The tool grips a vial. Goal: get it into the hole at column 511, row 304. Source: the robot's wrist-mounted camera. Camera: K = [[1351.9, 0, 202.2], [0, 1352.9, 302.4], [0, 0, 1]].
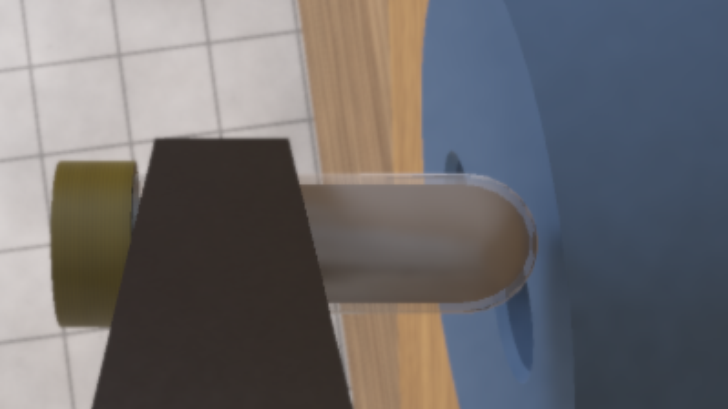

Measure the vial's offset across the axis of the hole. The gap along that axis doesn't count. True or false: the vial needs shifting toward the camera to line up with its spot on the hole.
False
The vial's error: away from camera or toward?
Toward the camera.
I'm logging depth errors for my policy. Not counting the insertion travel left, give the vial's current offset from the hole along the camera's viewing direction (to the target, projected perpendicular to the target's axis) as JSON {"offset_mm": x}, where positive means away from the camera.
{"offset_mm": -27.0}
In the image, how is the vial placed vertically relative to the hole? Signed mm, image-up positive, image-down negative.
+6.6 mm
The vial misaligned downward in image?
No
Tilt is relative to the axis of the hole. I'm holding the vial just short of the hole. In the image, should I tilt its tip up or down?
Up
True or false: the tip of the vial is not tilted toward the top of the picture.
True
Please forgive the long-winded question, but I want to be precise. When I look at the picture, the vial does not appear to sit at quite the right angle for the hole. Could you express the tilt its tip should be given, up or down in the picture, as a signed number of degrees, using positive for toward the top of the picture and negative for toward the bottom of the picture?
+8°
